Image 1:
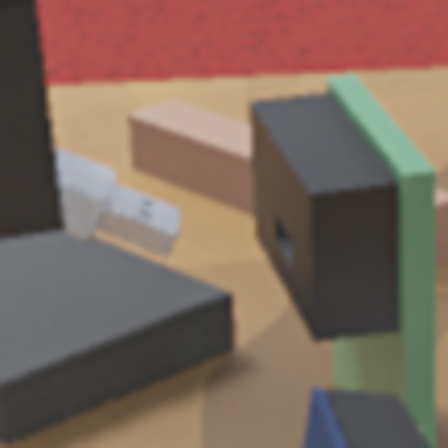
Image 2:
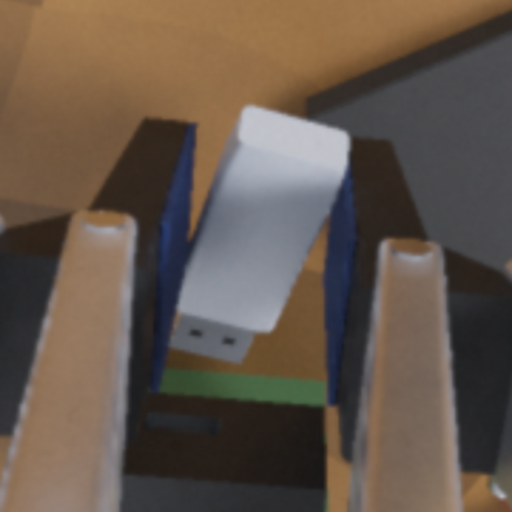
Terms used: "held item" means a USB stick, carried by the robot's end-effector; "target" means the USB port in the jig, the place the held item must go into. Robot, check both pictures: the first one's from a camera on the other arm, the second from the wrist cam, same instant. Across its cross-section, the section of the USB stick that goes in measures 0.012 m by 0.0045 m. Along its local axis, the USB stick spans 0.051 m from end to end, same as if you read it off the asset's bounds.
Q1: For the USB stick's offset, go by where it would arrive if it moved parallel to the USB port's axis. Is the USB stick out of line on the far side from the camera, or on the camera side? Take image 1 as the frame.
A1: On the far side from the camera, 2.1 mm.
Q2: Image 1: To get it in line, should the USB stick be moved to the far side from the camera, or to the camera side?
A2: To the camera side, 2.1 mm.
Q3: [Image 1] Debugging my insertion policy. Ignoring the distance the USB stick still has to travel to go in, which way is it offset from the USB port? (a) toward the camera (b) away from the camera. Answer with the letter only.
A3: b
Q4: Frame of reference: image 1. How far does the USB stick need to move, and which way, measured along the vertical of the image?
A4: 2.9 mm toward the bottom
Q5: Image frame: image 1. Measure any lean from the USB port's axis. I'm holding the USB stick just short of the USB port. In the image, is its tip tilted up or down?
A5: Down
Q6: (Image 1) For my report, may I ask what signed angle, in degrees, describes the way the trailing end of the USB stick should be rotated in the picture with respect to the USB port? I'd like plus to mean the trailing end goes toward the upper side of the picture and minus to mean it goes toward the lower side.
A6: -28°
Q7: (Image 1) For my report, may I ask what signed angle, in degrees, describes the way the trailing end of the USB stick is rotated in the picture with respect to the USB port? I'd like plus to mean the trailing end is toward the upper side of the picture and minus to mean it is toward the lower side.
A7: +28°
